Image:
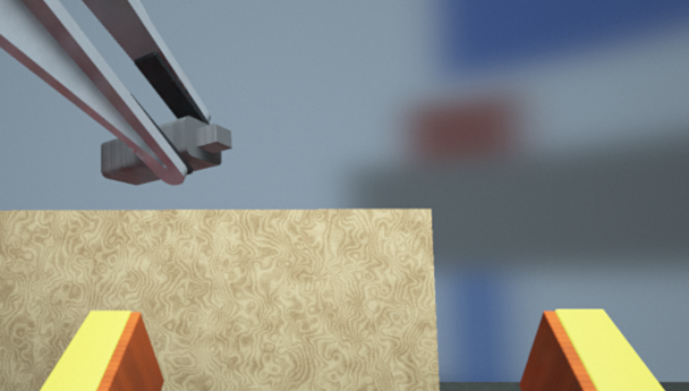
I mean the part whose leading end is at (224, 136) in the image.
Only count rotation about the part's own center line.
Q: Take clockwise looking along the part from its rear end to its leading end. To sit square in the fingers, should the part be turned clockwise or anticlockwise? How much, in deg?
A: Anticlockwise, 32°
